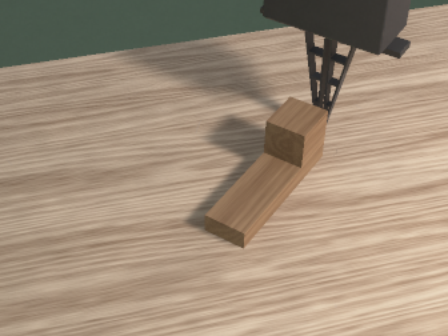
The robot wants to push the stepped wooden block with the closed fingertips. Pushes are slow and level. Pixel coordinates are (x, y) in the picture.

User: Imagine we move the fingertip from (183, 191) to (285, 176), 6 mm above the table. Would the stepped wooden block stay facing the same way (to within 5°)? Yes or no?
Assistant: No
